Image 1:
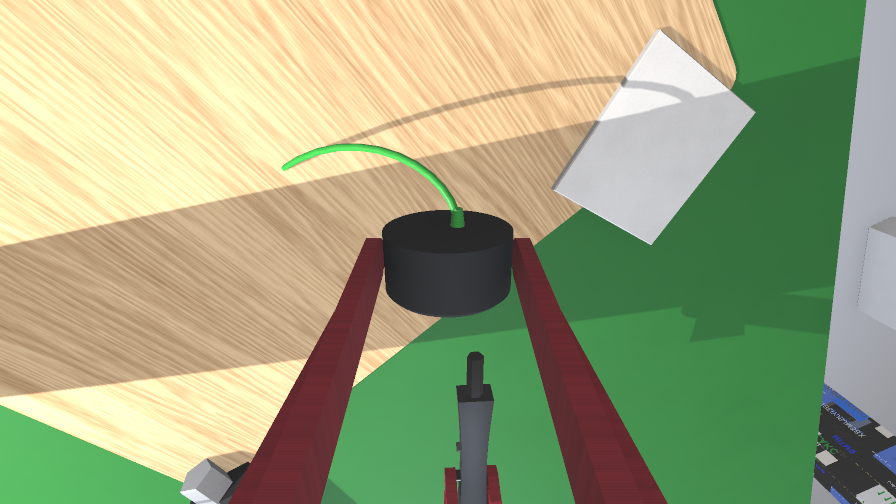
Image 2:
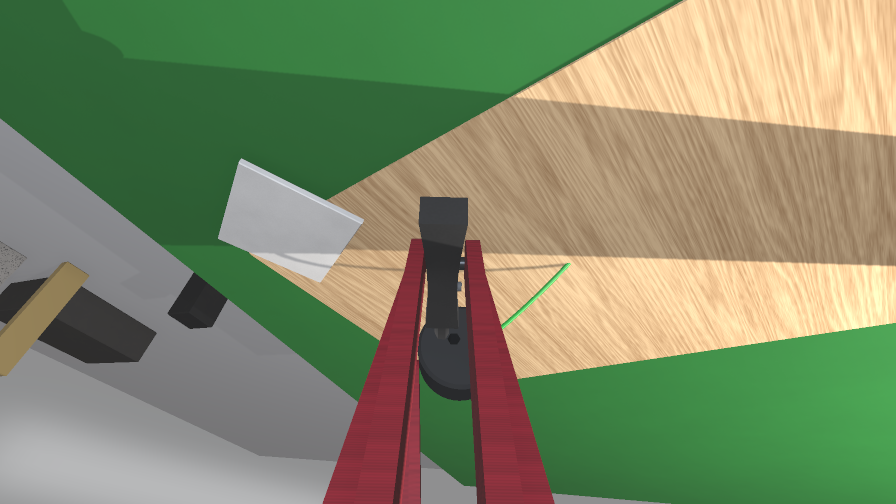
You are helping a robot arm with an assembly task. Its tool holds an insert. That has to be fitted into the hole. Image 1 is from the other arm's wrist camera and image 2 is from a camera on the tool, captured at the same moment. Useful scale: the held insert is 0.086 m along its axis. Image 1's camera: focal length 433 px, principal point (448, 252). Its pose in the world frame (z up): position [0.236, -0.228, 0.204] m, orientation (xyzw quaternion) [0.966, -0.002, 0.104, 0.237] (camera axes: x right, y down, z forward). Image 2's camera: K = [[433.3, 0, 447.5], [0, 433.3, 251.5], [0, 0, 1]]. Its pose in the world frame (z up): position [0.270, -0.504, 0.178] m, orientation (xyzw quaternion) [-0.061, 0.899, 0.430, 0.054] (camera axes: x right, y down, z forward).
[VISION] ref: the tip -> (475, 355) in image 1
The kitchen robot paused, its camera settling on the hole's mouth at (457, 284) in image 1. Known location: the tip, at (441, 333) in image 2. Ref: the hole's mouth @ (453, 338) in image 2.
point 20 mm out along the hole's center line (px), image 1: (457, 332)
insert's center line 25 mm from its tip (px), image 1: (474, 410)
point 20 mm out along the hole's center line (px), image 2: (455, 322)
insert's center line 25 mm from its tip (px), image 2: (442, 308)
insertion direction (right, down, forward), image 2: [-0.02, 0.55, 0.83]
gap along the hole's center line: 25.2 mm
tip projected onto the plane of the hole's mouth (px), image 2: (441, 354)
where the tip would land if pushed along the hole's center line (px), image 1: (476, 293)

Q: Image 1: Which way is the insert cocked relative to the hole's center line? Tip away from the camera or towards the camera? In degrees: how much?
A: 0°

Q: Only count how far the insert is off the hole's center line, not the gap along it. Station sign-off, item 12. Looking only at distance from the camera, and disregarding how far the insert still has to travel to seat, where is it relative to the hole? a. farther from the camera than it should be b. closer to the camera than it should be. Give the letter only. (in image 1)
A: b

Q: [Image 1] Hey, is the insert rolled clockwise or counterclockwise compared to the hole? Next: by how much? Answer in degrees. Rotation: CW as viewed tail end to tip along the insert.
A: 0°

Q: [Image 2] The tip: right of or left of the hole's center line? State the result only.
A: left

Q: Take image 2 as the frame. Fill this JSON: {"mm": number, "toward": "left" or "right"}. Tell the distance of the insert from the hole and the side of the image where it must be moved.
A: {"mm": 5.8, "toward": "right"}

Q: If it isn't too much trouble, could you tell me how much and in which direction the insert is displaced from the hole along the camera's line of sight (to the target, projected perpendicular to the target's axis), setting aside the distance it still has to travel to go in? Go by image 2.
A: 8.1 mm toward the camera
